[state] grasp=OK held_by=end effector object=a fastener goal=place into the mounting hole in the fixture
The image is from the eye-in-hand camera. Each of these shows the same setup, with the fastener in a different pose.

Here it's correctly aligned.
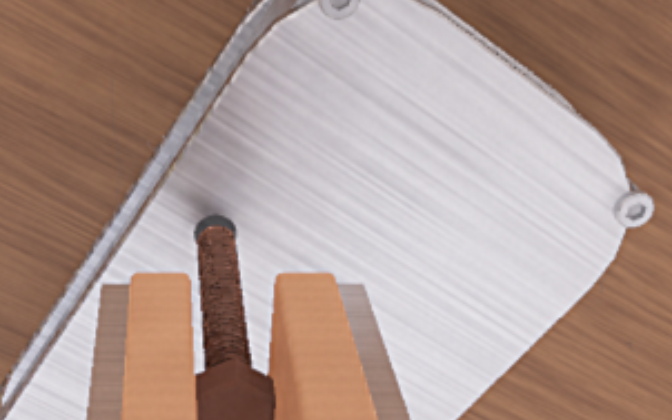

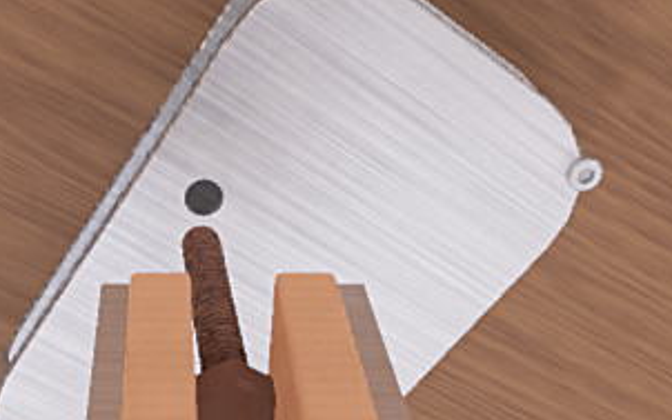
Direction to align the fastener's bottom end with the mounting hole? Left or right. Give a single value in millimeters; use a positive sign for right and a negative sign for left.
+1.0
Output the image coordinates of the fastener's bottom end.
(200, 242)

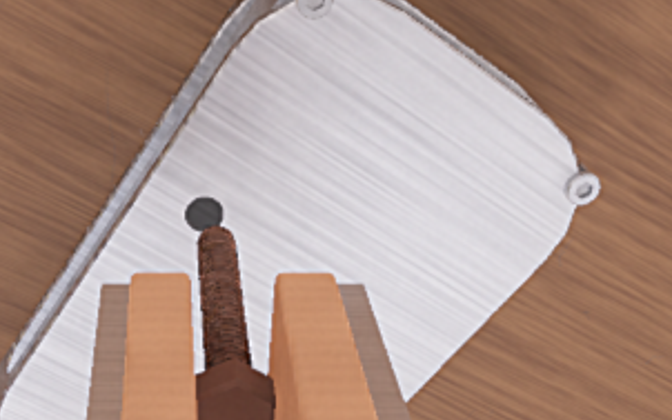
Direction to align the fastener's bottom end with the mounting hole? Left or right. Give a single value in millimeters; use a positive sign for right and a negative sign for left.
-1.3
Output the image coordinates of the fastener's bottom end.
(216, 242)
